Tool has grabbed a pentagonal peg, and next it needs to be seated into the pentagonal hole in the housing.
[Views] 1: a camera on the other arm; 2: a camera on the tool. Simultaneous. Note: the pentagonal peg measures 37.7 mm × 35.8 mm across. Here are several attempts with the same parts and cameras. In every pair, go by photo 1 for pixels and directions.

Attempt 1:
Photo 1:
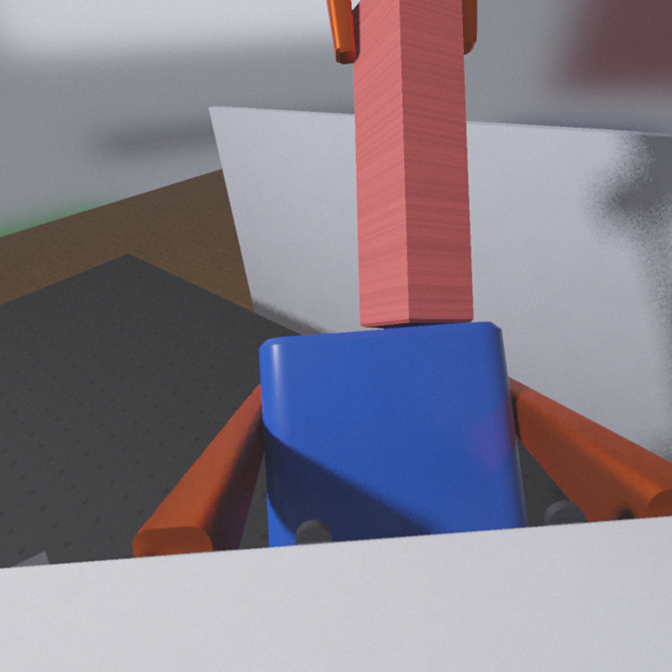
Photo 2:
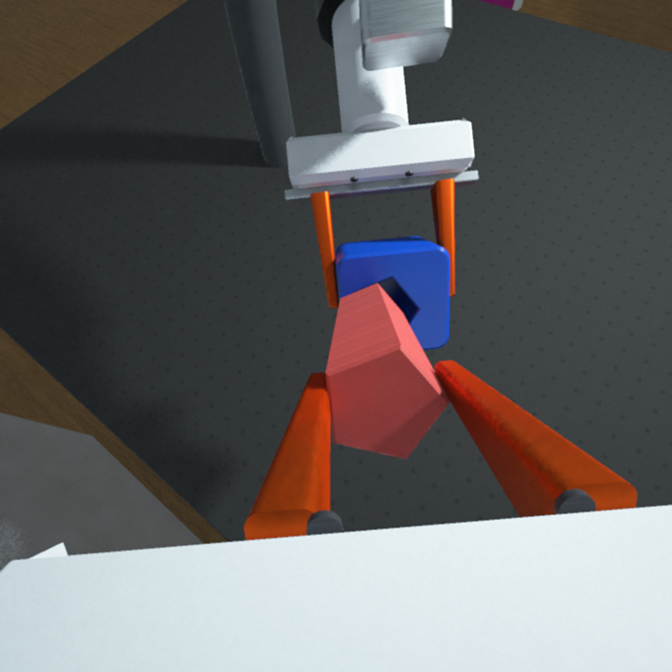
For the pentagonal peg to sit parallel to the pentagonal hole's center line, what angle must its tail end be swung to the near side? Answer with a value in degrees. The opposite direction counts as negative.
-4
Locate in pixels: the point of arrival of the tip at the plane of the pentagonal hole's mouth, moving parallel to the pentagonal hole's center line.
(417, 338)
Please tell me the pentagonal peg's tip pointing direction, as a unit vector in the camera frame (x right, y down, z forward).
[0.02, 1.00, -0.04]
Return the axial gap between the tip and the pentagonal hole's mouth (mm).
4.5

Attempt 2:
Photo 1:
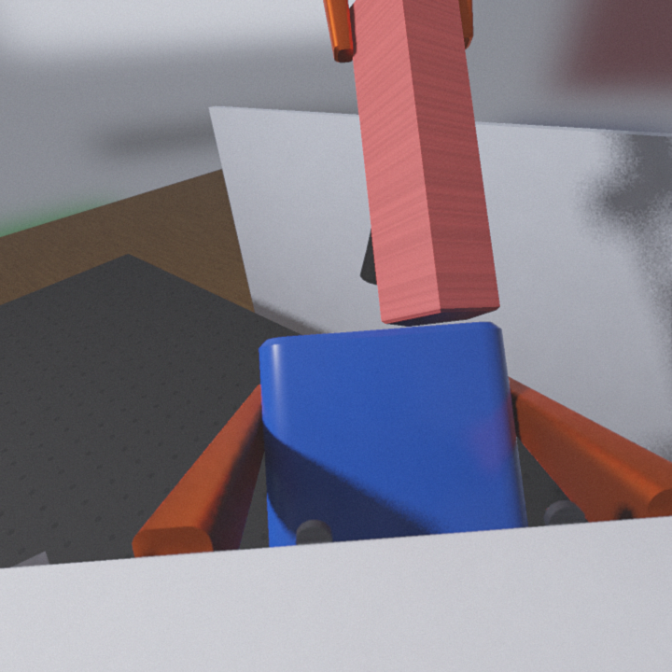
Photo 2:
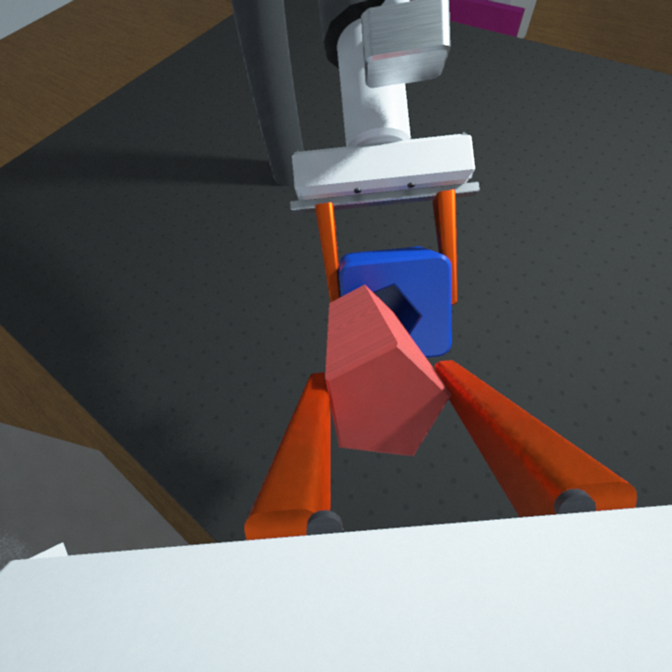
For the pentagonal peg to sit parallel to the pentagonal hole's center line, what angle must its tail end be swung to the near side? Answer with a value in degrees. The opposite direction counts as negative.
-2
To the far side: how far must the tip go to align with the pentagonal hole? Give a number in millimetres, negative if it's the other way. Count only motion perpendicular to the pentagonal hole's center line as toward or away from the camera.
0.9
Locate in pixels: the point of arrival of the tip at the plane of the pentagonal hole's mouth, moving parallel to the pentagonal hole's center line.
(440, 335)
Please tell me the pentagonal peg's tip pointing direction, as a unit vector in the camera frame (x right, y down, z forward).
[0.10, 0.99, -0.09]
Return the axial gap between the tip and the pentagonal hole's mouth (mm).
5.8

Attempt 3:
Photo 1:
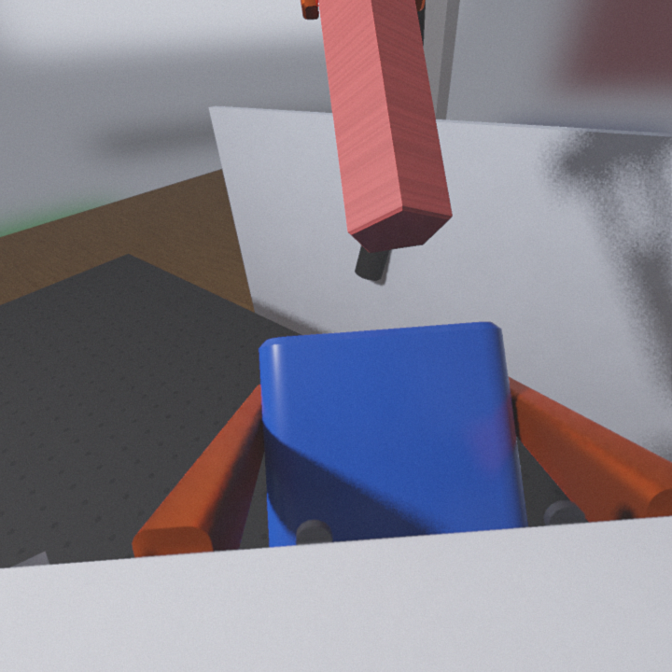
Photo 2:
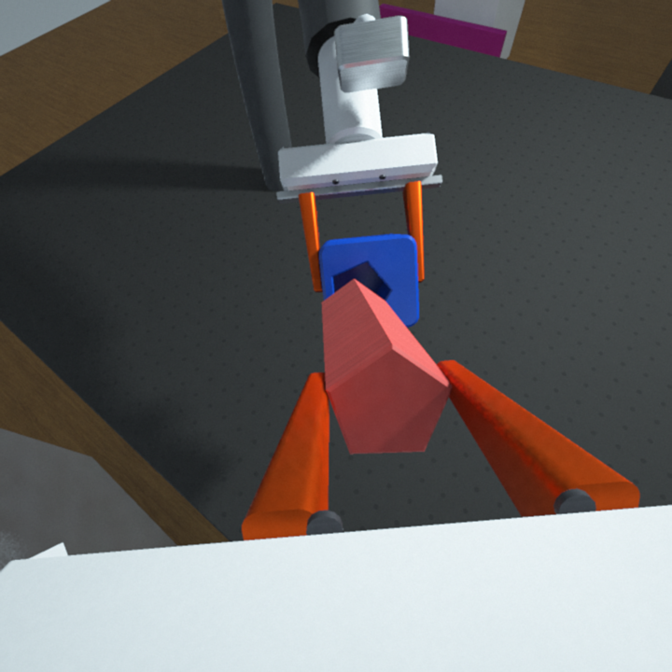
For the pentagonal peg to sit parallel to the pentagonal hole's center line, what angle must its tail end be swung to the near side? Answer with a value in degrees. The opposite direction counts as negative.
2
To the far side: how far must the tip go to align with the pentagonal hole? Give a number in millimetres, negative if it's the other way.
-5.0
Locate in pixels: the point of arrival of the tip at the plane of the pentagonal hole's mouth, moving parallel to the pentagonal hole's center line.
(409, 340)
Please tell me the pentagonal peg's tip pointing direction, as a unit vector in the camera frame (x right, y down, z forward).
[0.11, 0.98, -0.16]
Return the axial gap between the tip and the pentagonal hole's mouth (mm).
40.3

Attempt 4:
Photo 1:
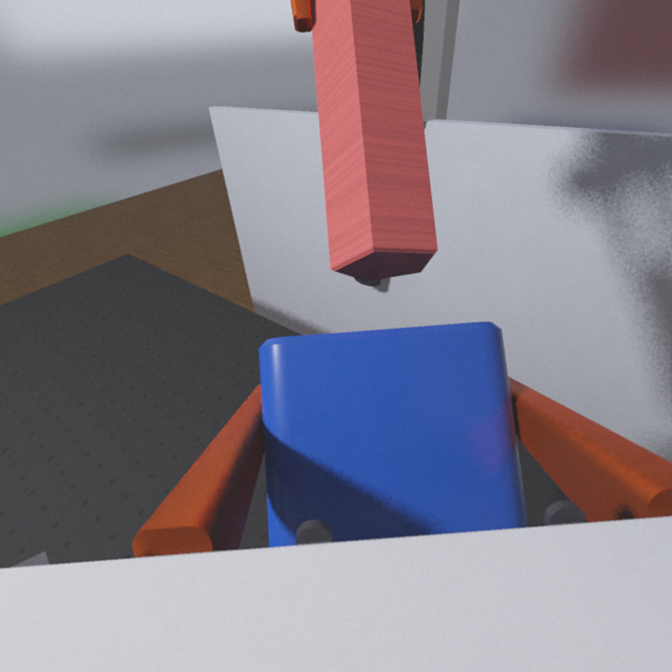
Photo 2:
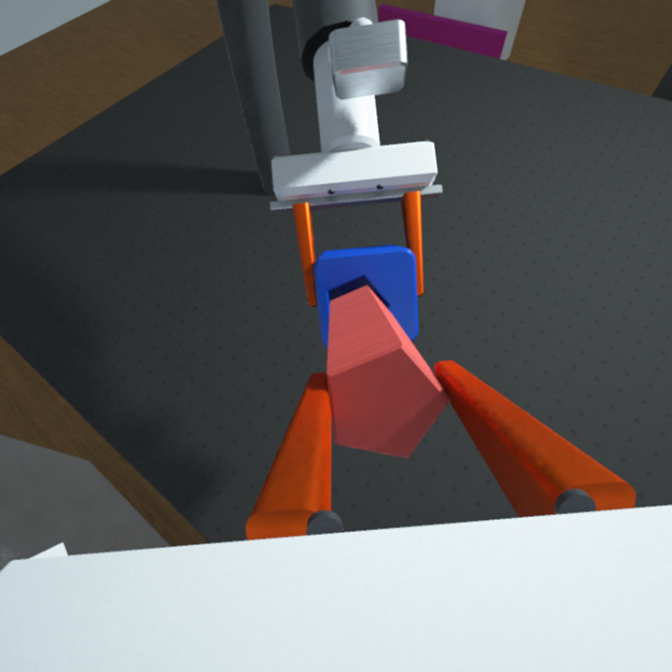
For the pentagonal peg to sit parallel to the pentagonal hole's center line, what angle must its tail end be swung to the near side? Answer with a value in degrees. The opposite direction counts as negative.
0
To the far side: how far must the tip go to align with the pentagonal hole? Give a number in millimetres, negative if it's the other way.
0.0
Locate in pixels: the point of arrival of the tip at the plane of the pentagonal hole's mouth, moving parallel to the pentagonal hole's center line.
(392, 340)
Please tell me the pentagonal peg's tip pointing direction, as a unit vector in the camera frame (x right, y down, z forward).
[0.08, 0.99, -0.12]
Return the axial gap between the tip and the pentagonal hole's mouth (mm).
26.7

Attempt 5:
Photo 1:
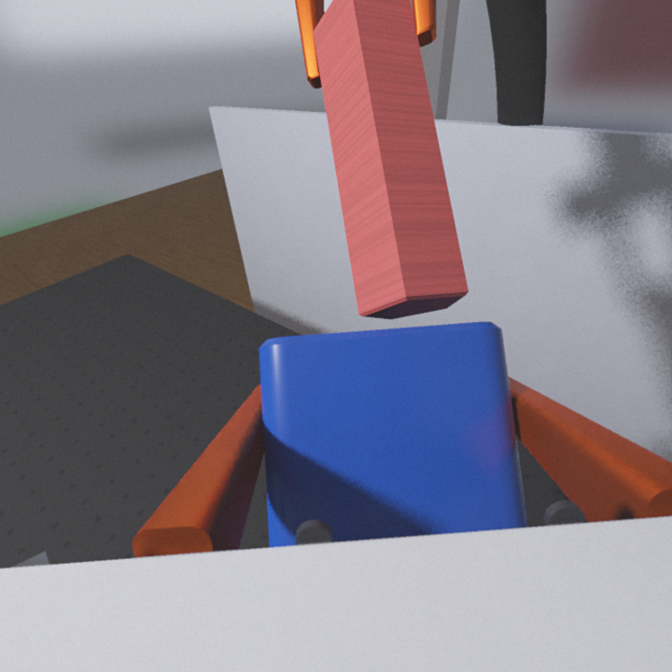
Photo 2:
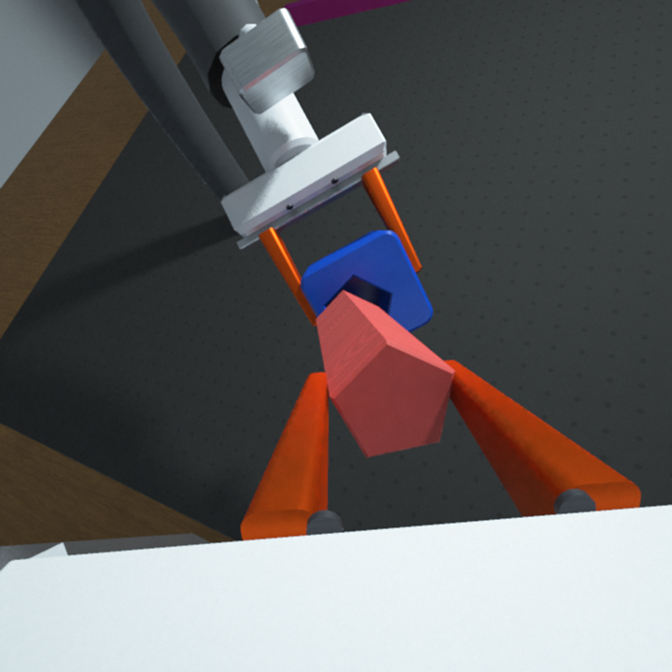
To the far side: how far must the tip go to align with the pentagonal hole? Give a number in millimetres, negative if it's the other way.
-2.4
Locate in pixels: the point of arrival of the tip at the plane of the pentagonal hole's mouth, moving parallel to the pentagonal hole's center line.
(417, 339)
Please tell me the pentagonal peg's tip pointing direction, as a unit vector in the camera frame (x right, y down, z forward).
[0.15, 0.98, -0.13]
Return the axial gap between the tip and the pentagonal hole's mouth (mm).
10.9
